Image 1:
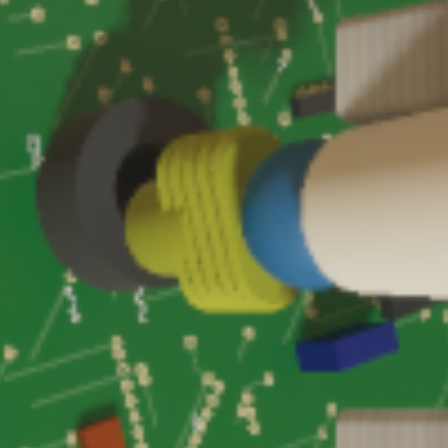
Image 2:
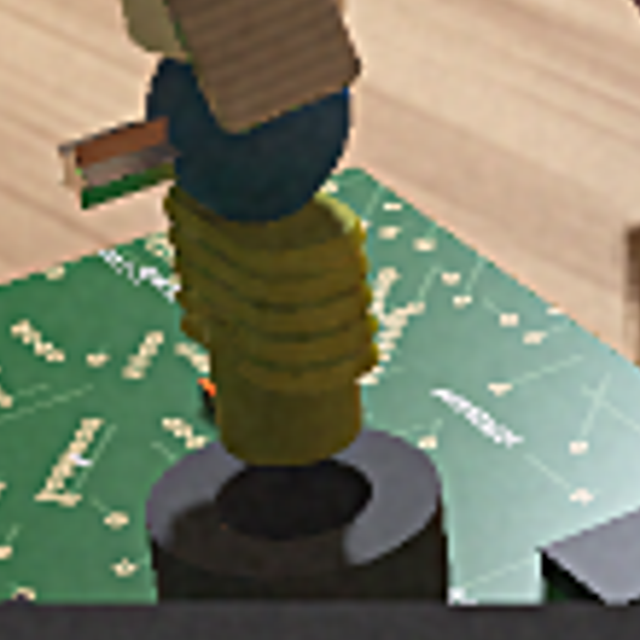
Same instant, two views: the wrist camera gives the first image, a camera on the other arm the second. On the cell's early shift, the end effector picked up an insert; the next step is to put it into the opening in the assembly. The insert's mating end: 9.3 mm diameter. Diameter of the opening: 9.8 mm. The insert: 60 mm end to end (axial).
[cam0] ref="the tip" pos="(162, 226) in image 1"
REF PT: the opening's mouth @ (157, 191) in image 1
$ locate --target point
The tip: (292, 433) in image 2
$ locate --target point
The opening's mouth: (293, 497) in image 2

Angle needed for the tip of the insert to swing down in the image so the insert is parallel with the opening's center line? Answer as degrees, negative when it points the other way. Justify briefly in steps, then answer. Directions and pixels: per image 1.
Tip at (162, 226)
30 mm back along its center line: (377, 209)
If it were straight, that would be at (377, 189)
The difference has a component of 19.7 px down in the image
At about 12.61 px/mm, that's 19.7 / 12.61 = 1.6 mm
Its tail end leans asin(1.6 / 30) = 3° that way, so its tip points up in the image
Answer: 3
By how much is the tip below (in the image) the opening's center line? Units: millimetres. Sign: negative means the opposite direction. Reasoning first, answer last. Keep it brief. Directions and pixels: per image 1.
Tip at (162, 226), opening at (157, 191)
Gap along the axis ≈ 2.4 mm
Pushed straight in, it lands at (148, 229)
Its miss has a component of 35.4 px down in the image
Scale that way ≈ 10.27 px/mm
Offset = 35.4 / 10.27 = 3.4 mm
Answer: 3.4
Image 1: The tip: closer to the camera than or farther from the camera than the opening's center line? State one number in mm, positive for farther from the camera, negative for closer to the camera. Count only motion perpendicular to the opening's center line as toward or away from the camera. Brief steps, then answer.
Image 1: tip at (162, 226), opening at (157, 191)
Image 2: tip at (292, 433), opening at (293, 497)
Let g be the gap along the axis, d the offset away from image 1's camera, and s the offset downward in image 1
s ≈ 3.4 mm
In image 1 it looks -0.2 mm out along the axis: 0.58 g + 0.82 d - 0.02 s = -0.2
In image 2 it looks 4.1 mm out along the axis: 0.85 g - 0.2 d + 0.48 s = 4.1
Solving: g = 2.5 mm, d = -1.9 mm
Answer: -1.9
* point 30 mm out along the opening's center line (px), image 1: (366, 147)
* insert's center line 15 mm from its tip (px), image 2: (263, 221)
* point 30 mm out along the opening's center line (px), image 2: (241, 70)
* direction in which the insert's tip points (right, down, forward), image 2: [0.04, 0.86, 0.51]
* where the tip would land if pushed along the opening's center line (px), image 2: (295, 465)
